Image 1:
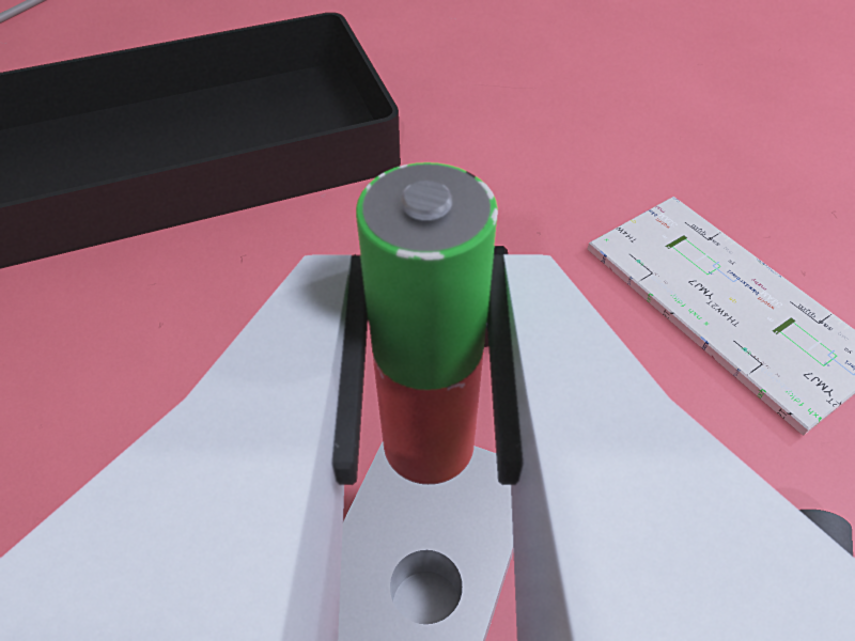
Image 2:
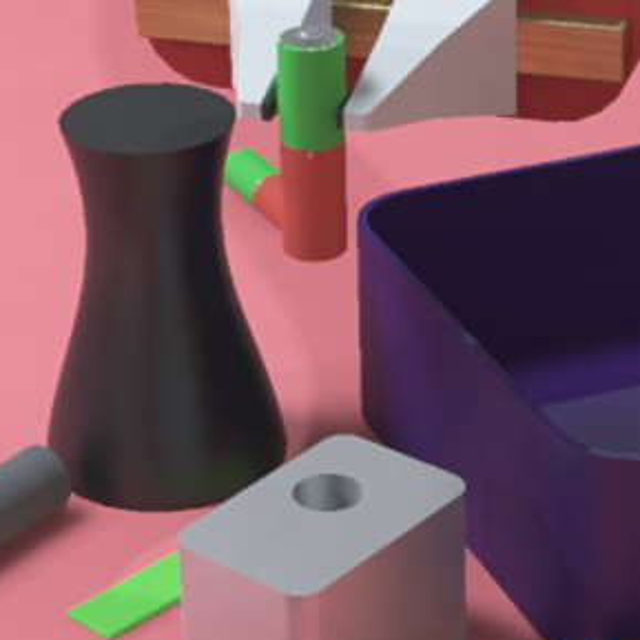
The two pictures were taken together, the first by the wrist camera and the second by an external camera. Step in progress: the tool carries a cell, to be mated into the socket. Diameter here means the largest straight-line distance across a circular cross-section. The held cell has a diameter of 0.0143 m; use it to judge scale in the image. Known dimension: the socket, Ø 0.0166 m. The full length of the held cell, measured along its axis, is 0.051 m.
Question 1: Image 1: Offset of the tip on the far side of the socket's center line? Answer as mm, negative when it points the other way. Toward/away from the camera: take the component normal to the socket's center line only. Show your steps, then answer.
Image 1: tip at (428, 443), socket at (426, 585)
Image 2: tip at (315, 248), socket at (328, 492)
Let g be the gap along the axis, d the offset away from image 1's camera, and s the offset to the right in image 1
s ≈ 0.5 mm
In image 1 it looks 20.9 mm out along the axis: 0.29 g + 0.96 d = 20.9
In image 2 it looks 53.0 mm out along the axis: 0.85 g - 0.5 d + 0.17 s = 53.0
Solving: g = 63.7 mm, d = 2.5 mm
So: 2.5

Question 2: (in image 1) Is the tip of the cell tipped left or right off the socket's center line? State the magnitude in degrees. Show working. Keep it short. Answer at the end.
Tip at (428, 443)
50 mm back along its center line: (426, 205)
If it were straight, that would be at (429, 206)
The difference has a component of 3.1 px left
At about 9.97 px/mm, that's 3.1 / 9.97 = 0.3 mm
Its top leans asin(0.3 / 50) = 0° that way
So: 0°

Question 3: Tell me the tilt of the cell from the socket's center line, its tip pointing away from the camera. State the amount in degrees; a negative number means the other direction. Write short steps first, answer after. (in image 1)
If it were straight, the cell would be seen about 28° from end-on
It's seen about 28° from end-on
Its top leans 28 - 28 = 0°
So: 0
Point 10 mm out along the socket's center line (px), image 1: (426, 571)
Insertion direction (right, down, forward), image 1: [0.00, 0.62, 0.79]
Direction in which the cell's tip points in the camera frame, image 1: [0.01, 0.62, 0.78]
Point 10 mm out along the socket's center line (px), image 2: (327, 454)
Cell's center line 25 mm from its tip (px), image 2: (312, 144)
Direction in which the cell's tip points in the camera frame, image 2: [0.05, 0.90, 0.43]
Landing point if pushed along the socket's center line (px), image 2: (322, 497)
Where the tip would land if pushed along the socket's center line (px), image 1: (428, 574)

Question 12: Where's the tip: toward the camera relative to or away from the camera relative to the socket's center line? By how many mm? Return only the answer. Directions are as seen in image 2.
2.3 mm toward

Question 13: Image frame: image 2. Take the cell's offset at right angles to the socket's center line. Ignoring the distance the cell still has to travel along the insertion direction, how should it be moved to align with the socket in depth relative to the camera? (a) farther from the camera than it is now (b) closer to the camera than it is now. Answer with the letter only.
a
